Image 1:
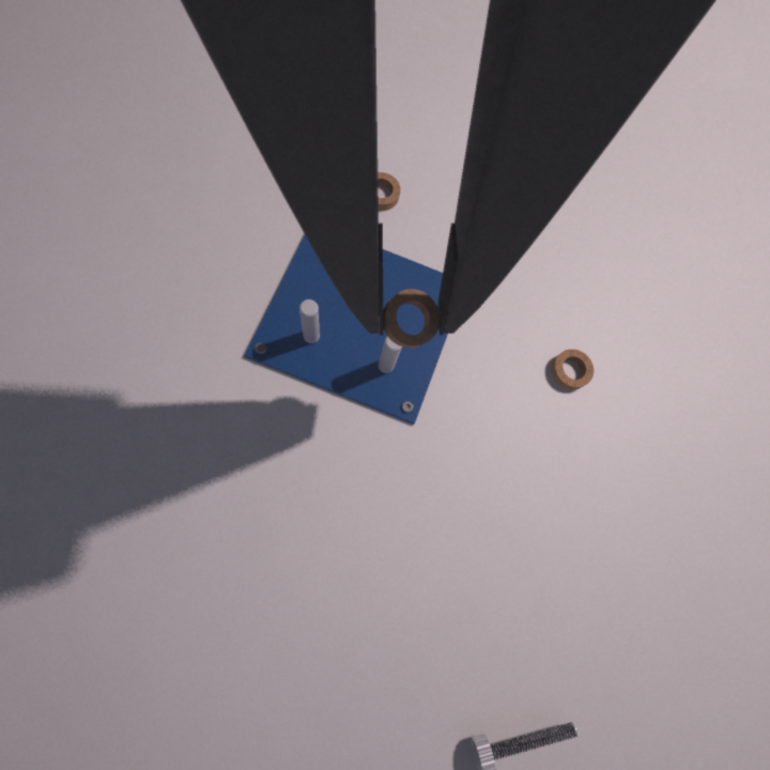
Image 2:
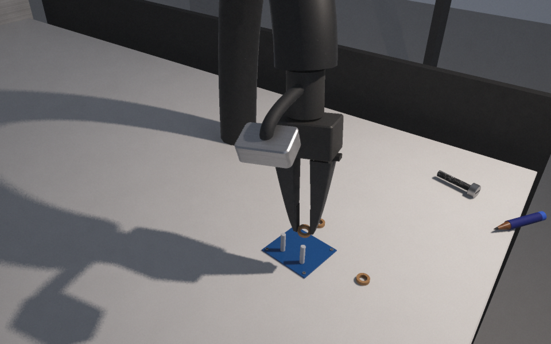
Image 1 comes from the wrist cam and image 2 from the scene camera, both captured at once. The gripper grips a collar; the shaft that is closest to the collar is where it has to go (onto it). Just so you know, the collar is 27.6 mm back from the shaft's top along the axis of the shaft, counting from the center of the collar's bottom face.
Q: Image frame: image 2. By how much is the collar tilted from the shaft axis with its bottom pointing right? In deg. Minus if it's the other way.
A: -4.5
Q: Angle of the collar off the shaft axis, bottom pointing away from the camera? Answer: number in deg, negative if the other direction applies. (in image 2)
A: +13.9
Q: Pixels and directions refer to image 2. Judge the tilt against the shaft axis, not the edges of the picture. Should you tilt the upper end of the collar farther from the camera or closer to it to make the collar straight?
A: farther
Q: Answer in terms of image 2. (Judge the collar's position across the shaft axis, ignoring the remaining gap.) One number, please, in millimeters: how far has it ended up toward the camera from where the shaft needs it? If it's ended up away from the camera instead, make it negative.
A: +3.4 mm
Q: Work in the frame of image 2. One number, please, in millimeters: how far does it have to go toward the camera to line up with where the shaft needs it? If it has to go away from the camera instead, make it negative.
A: -3.4 mm
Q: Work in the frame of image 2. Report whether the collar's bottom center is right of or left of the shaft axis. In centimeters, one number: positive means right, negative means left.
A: +0.03
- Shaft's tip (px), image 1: [394, 341]
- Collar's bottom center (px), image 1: [408, 320]
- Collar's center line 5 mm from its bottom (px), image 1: [413, 317]
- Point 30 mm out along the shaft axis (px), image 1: [405, 308]
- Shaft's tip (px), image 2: [303, 246]
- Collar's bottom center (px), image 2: [304, 232]
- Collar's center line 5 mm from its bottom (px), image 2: [304, 229]
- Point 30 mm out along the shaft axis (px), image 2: [304, 229]
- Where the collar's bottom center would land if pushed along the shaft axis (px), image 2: [303, 247]
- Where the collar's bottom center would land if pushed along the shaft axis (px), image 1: [397, 349]
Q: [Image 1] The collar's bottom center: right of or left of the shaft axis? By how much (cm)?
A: 0.22 cm right
